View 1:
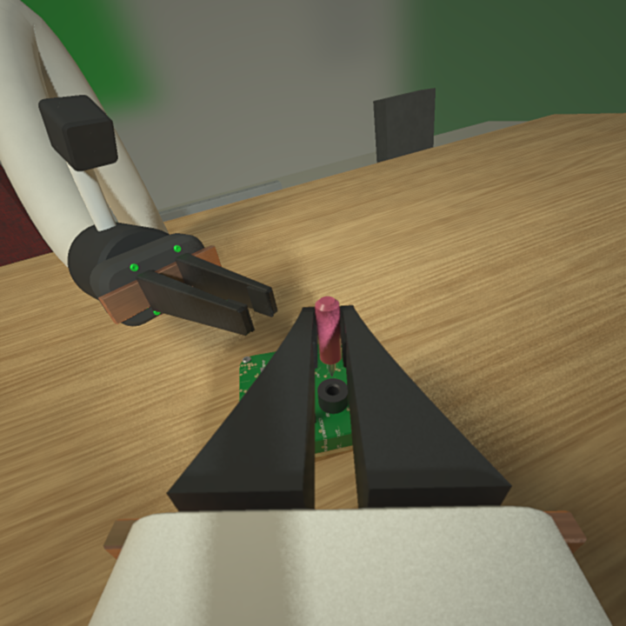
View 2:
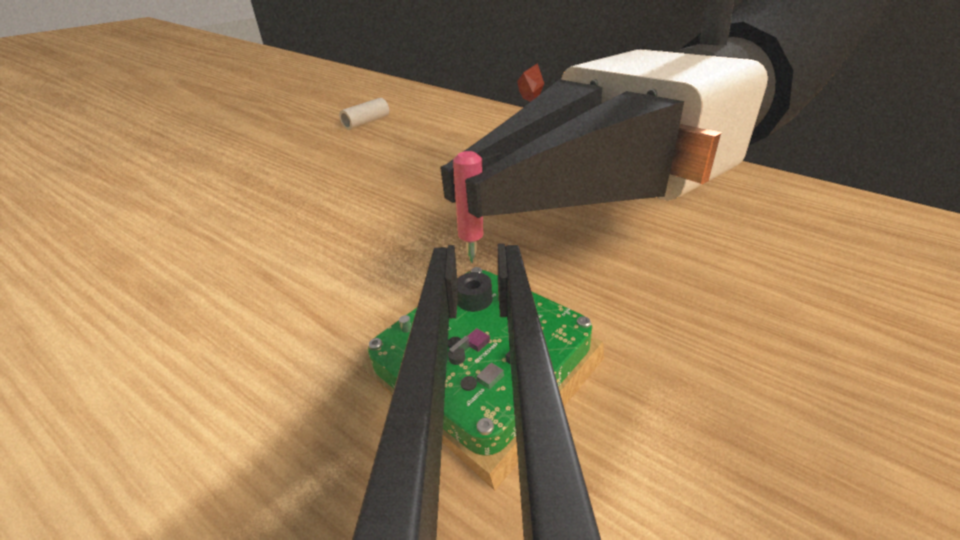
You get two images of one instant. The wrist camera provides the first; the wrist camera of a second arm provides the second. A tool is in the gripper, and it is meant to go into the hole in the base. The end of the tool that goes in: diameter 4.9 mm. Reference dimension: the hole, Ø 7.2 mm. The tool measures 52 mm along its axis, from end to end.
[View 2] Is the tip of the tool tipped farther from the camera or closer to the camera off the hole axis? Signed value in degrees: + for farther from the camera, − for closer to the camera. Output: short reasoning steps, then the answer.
If it were straight, the tool would be seen about 55° from end-on
It's seen about 56° from end-on
Its rear end leans 56 - 55 = 1° farther from the camera, so its tip points closer to the camera
=> -1

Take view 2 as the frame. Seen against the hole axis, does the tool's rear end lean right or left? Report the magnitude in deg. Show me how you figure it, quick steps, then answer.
Tip at (471, 263)
50 mm back along its center line: (467, 159)
If it were straight, that would be at (461, 160)
The difference has a component of 6.3 px right
At about 2.52 px/mm, that's 6.3 / 2.52 = 2.5 mm
Its rear end leans asin(2.5 / 50) = 3° that way, so its tip points left
=> right, 3 degrees

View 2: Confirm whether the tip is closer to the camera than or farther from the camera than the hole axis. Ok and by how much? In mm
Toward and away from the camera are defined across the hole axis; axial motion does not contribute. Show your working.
View 2: tip at (471, 263), hole at (472, 283)
View 1: tip at (332, 376), hole at (332, 389)
Let g be the gap along the axis, d the offset away from view 2's camera, and s the offset to the right in view 2
s ≈ 0.5 mm
In view 2 it looks 9.2 mm out along the axis: 0.79 g + 0.61 d = 9.2
In view 1 it looks 7.2 mm out along the axis: 0.66 g - 0.39 d - 0.64 s = 7.2
Solving: g = 11.5 mm, d = 0.2 mm
=> farther, 0.2 mm
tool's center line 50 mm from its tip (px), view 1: (327, 304)
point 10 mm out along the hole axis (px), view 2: (471, 266)
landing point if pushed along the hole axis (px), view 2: (473, 282)
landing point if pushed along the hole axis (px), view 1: (332, 390)

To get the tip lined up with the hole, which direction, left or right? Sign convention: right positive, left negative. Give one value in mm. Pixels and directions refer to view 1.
0.1
